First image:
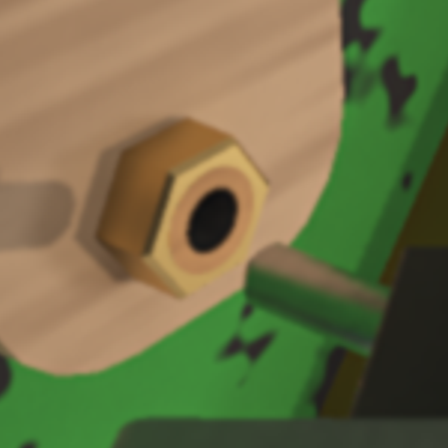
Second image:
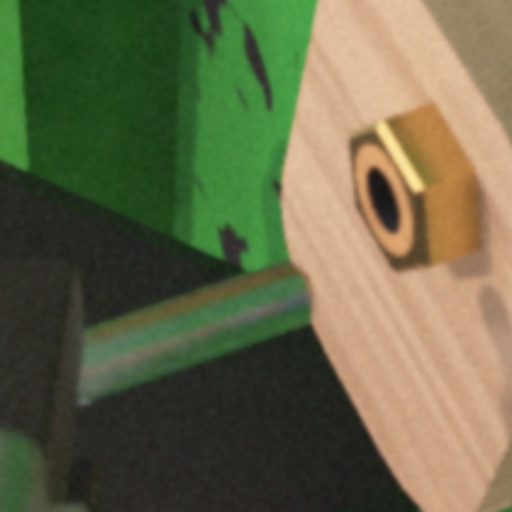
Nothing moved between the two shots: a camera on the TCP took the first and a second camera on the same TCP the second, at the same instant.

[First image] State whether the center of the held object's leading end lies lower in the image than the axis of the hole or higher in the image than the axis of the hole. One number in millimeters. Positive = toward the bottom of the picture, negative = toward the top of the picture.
+1.7
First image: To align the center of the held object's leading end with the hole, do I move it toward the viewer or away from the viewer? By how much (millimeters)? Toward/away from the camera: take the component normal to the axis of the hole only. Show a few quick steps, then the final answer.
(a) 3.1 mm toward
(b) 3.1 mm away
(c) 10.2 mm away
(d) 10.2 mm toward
The first image: tip at [260, 271], hole at [212, 220]
The second image: tip at [305, 288], hole at [384, 200]
Let g be the gap along the axis, d the offset away from the first image's camera, and s the offset downward in the first image
s ≈ 1.7 mm
In the first image it looks 3.6 mm out along the axis: 0.8 g + 0.6 d - 0.01 s = 3.6
In the second image it looks 3.4 mm across the axis (down is positive): -0.97 d + 0.25 s = 3.4
Solving: g = 6.8 mm, d = -3.1 mm
So: b
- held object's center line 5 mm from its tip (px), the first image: [329, 301]
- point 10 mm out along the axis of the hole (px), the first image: [344, 276]
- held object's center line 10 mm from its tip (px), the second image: [148, 344]
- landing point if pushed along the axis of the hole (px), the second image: [407, 252]
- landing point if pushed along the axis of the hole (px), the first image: [168, 232]
